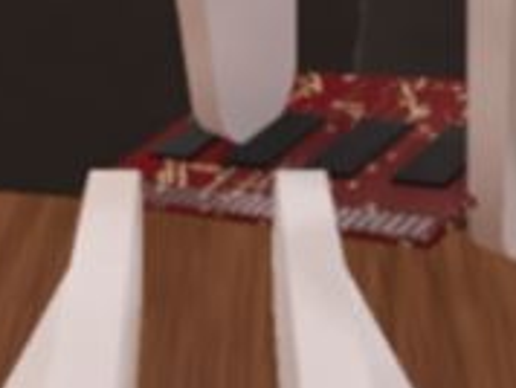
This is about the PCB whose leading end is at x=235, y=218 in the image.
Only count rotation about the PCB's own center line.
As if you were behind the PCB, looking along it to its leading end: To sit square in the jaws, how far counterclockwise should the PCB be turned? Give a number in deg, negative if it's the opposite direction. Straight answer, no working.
17
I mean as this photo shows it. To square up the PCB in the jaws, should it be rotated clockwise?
Yes
